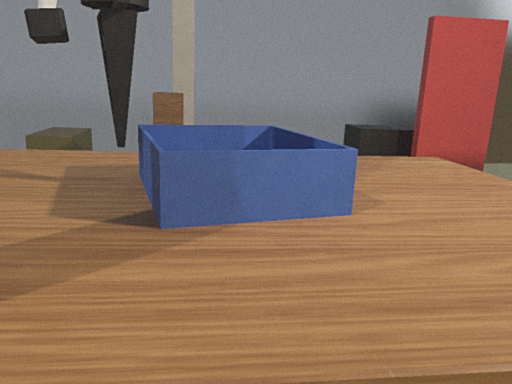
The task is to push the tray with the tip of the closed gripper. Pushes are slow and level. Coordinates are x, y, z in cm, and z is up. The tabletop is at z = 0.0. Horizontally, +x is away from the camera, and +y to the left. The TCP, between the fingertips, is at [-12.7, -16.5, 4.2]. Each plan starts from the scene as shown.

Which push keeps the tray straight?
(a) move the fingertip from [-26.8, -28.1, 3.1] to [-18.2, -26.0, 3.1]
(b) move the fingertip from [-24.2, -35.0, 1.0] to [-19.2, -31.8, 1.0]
(b)

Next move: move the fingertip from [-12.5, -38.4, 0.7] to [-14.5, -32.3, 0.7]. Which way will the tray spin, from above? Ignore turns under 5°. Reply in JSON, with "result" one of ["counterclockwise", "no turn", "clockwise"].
{"result": "clockwise"}

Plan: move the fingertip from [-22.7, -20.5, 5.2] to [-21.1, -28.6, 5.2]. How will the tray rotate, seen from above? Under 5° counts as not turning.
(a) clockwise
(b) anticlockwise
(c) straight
b
